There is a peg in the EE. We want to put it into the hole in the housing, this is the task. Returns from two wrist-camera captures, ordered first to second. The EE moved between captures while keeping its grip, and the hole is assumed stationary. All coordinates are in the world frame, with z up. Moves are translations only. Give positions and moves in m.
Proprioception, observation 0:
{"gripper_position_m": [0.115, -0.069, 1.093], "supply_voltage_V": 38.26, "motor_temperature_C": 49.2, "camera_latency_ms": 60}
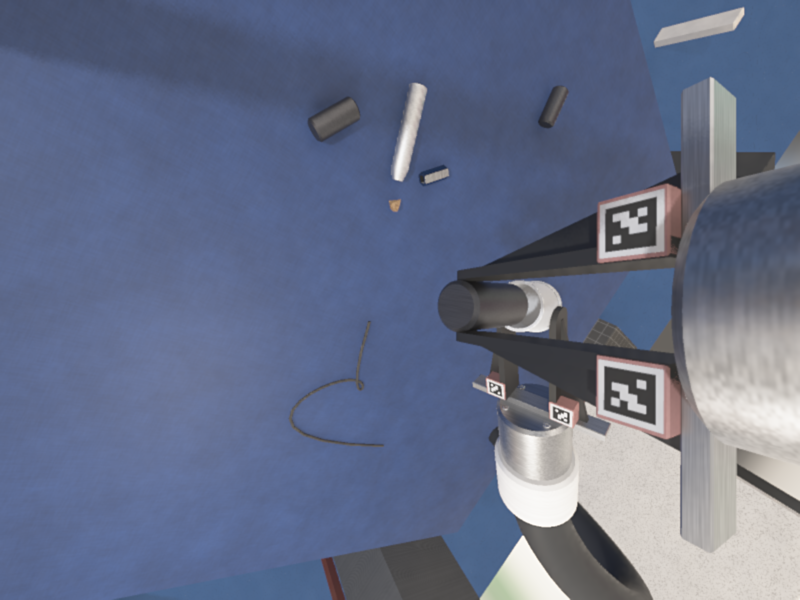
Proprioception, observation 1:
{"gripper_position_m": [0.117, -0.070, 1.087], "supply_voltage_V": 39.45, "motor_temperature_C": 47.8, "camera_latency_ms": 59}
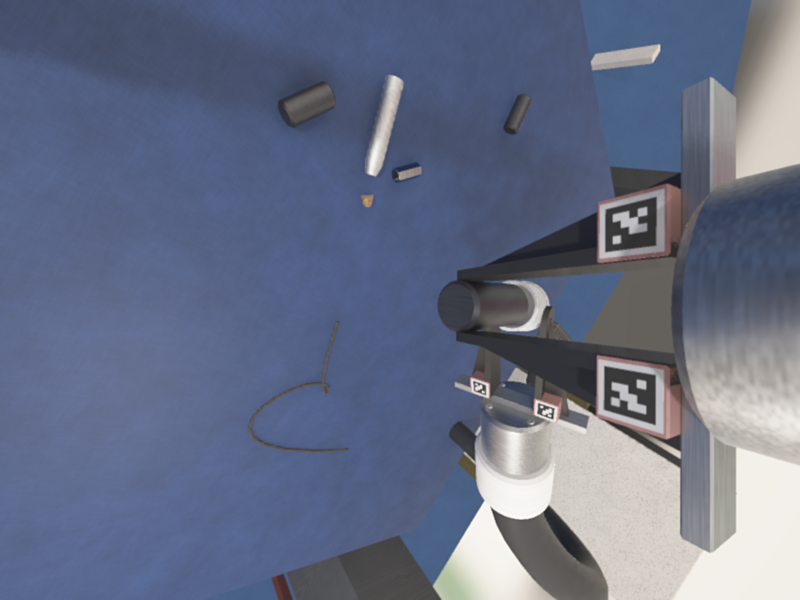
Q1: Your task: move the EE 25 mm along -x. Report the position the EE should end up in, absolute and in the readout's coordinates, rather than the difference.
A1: [0.092, -0.070, 1.087]
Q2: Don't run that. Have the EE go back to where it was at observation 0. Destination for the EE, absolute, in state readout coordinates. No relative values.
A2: [0.115, -0.069, 1.093]
